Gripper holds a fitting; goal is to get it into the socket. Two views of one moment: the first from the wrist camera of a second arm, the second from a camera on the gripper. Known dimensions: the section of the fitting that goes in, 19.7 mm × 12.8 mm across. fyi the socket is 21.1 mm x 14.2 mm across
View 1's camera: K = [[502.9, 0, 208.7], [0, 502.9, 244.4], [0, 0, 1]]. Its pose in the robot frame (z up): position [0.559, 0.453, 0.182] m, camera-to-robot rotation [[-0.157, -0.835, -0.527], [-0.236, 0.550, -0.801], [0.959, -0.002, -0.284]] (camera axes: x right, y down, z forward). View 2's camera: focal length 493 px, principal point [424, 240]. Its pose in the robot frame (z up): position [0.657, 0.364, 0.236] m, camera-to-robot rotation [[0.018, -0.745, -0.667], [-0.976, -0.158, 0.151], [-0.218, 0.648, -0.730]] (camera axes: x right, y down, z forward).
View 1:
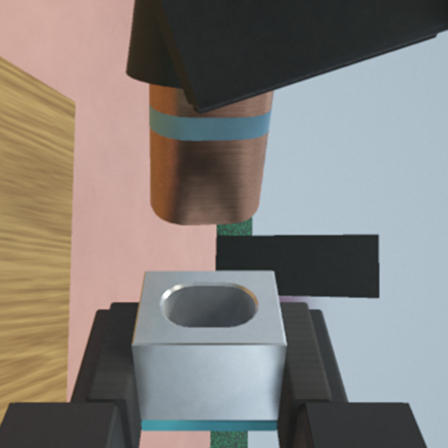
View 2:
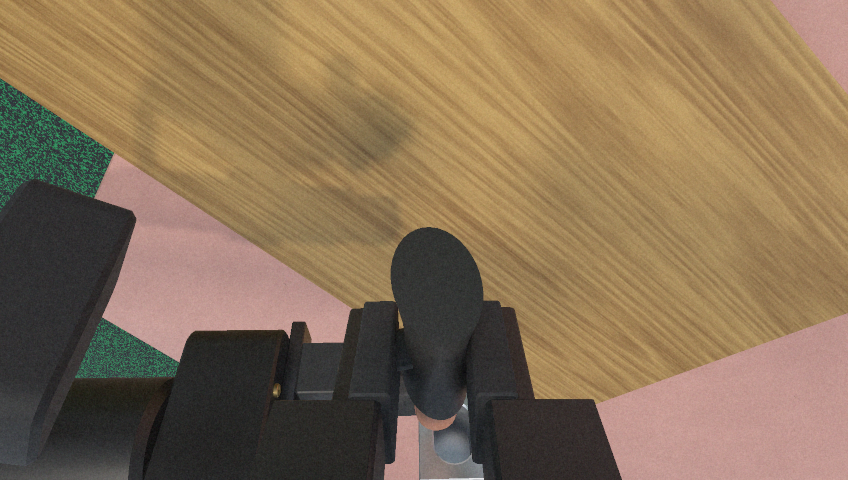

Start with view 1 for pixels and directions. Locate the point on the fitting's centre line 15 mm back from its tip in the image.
[209, 127]

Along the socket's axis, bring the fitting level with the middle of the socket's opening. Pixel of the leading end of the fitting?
[205, 325]

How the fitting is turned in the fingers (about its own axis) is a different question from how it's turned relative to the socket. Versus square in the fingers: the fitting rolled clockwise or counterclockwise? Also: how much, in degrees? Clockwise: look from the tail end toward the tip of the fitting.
counterclockwise, 12°

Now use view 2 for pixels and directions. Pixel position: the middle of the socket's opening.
[453, 431]

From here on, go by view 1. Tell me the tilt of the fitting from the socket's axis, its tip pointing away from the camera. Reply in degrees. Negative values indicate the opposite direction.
0

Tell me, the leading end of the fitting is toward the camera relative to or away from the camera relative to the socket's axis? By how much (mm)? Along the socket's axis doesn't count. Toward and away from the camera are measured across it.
toward, 7.0 mm

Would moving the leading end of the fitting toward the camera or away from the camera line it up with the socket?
away

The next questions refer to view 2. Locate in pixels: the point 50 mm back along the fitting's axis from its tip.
[435, 328]

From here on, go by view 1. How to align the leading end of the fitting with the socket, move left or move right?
right

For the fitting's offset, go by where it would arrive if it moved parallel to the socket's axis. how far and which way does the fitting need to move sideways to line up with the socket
0.8 mm right

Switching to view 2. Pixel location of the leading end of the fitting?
[433, 398]

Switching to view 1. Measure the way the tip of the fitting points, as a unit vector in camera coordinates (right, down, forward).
[-0.06, 0.83, 0.56]

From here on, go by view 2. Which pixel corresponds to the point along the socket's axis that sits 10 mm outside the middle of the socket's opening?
[454, 421]

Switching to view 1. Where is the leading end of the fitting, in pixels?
[204, 207]

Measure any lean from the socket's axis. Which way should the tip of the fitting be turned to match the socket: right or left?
Right

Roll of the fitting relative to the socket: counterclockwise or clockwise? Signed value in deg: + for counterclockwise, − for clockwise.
+10

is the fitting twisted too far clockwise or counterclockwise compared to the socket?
counterclockwise

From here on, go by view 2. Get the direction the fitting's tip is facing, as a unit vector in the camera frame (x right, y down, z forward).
[0.01, 0.59, 0.81]

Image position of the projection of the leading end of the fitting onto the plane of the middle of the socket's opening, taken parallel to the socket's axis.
[433, 429]

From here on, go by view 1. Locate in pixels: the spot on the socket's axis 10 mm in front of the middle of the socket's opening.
[209, 268]

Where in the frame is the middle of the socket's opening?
[209, 303]
